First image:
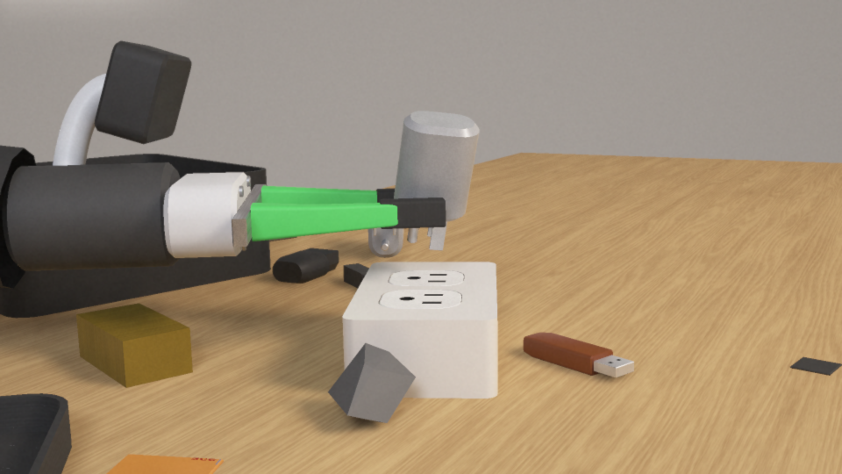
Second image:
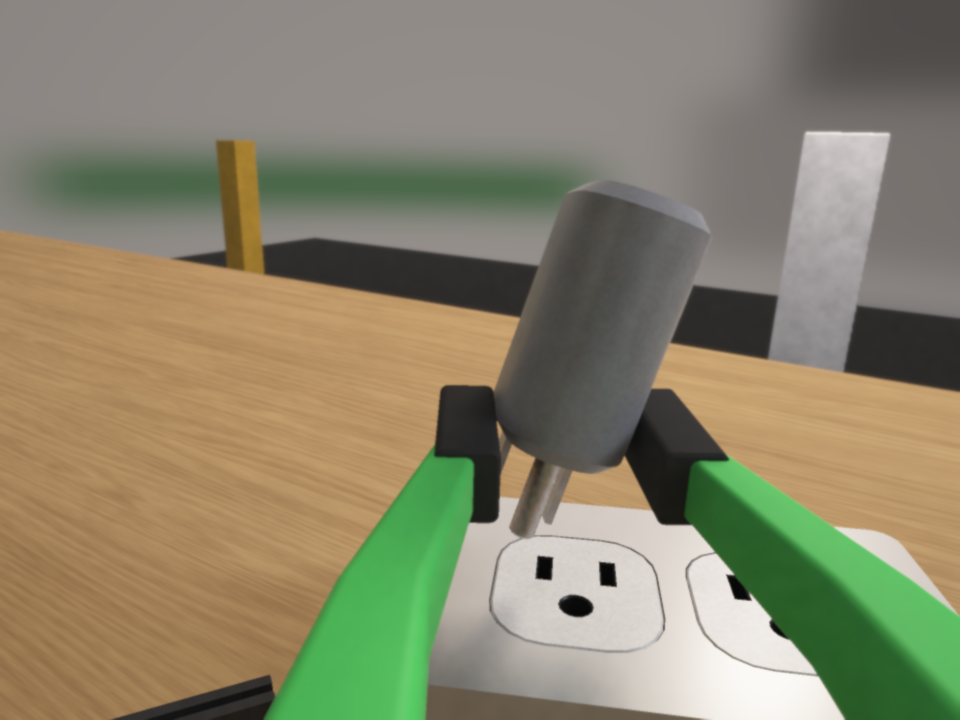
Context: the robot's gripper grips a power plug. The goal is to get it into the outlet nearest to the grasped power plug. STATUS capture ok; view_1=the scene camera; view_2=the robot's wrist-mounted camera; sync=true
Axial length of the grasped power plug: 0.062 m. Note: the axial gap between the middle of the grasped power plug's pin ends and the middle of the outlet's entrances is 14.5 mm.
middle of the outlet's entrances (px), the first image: (426, 277)
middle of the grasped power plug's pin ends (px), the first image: (424, 242)
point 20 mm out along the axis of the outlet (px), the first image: (425, 235)
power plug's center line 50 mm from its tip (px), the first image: (438, 145)
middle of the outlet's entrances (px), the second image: (575, 586)
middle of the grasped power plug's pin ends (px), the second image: (517, 520)
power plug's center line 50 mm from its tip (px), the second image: (613, 267)
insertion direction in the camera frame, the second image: [-0.03, 0.95, 0.31]
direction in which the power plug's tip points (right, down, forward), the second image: [-0.33, 0.93, 0.17]
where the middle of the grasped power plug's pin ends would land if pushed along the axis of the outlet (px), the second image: (514, 585)
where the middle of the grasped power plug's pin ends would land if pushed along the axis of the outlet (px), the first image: (424, 272)
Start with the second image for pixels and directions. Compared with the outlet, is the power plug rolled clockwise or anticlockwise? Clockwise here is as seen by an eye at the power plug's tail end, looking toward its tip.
anticlockwise
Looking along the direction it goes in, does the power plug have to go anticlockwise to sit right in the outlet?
No
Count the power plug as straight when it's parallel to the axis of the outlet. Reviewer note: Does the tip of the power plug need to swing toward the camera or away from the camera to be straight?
The tip needs to swing 10° away from the camera.
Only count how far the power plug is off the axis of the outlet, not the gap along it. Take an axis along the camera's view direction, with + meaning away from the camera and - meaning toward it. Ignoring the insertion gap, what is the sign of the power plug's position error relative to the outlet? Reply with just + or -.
-
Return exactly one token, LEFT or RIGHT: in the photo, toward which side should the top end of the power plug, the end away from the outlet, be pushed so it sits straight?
LEFT
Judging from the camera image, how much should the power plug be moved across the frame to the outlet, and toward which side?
12.0 mm toward the right
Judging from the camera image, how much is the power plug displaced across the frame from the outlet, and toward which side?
12.0 mm toward the left
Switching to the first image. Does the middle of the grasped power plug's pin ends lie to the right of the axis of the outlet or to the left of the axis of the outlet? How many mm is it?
left, 0.9 mm
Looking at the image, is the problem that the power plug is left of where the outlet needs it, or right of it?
It's left of it.
